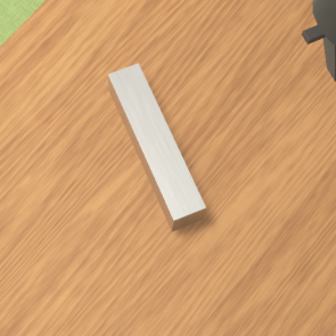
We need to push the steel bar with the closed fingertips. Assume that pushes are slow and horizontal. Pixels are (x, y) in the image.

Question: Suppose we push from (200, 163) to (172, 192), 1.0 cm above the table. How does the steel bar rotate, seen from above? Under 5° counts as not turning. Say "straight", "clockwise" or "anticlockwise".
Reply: clockwise
